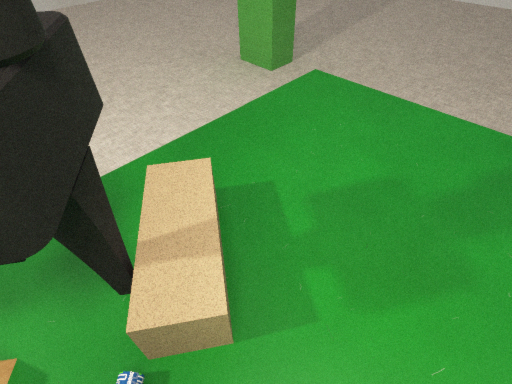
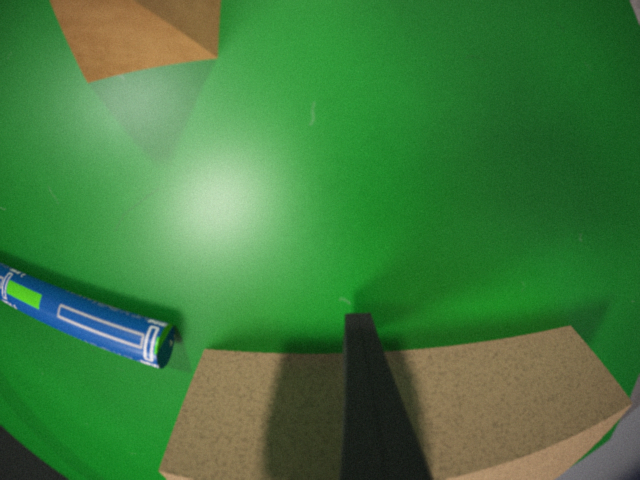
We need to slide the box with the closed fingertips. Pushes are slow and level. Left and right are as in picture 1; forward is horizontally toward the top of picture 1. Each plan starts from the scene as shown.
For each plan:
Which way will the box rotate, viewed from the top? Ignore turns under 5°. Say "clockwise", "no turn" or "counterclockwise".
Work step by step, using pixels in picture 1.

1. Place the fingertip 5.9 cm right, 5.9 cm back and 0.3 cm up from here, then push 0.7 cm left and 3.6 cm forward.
Center of mass: [184, 242]
Path: [193, 374] to [191, 318]
The line of the push goes through the center of mass.
That leaves almost no lever to turn it.
Answer: no turn

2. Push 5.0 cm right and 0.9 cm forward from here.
Center of mass: [184, 242]
Path: [130, 290] to [194, 279]
Looking along the push, its line passes 2.4 cm right of the center of mass.
Pushing on the right turns it counterclockwise.
Answer: counterclockwise

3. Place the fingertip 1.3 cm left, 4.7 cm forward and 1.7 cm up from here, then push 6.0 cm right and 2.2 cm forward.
Center of mass: [184, 242]
Path: [126, 229] to [198, 210]
Looking along the push, its line passes 3.3 cm left of the center of mass.
Pushing on the left turns it clockwise.
Answer: clockwise

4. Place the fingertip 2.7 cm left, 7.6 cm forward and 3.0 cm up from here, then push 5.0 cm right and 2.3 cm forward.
Center of mass: [184, 242]
Path: [115, 195] to [175, 177]
Looking along the push, its line passes 6.9 cm left of the center of mass.
Pushing on the left turns it clockwise.
Answer: clockwise

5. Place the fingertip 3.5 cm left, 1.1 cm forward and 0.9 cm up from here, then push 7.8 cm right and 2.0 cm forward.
Center of mass: [184, 242]
Path: [87, 272] to [188, 249]
Looking along the push, its line passes 0.1 cm right of the center of mass.
That leaves almost no lever to turn it.
Answer: no turn
